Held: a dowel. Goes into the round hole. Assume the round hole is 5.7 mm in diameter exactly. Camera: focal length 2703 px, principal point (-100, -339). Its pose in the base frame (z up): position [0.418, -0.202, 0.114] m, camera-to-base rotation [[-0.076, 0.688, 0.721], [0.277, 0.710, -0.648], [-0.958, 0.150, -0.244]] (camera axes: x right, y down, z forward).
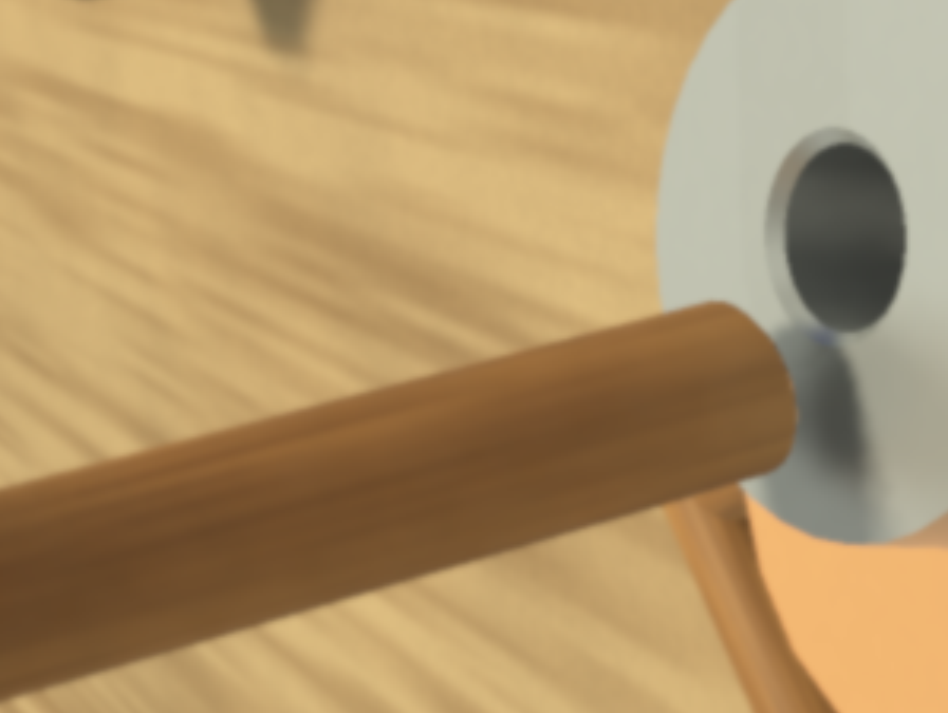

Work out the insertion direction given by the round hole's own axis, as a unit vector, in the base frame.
[0.25, 0.15, -0.96]
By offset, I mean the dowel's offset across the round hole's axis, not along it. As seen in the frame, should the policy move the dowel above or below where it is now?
Above
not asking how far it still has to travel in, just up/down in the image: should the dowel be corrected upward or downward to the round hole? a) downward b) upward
b
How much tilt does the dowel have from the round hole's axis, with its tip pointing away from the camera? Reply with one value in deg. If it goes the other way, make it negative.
1
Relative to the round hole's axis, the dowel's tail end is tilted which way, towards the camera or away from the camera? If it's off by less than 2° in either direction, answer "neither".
neither
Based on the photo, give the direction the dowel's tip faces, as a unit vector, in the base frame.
[0.12, -0.08, -0.99]
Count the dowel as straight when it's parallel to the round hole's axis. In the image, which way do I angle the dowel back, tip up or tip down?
Tip down
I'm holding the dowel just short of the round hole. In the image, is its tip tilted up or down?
Up
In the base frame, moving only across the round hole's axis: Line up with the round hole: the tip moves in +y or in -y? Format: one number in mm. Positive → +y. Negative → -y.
-3
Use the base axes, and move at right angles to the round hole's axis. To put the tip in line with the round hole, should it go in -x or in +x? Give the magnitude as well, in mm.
4 mm -x
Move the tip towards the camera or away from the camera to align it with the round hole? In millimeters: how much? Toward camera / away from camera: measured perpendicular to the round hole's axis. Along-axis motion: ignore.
2 mm towards
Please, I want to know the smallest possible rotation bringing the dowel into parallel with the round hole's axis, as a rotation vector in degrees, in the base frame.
[13, -8, 2]
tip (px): (744, 384)
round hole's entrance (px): (832, 236)
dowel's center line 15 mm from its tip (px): (322, 503)
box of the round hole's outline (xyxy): [773, 141, 896, 331]
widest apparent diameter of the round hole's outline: 190 px
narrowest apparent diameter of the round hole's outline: 123 px
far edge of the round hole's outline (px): (773, 234)
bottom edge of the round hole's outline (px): (833, 332)
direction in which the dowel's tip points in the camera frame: [0.92, -0.12, 0.38]
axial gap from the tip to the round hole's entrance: 2 mm
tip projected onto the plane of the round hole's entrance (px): (796, 387)
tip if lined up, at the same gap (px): (780, 231)
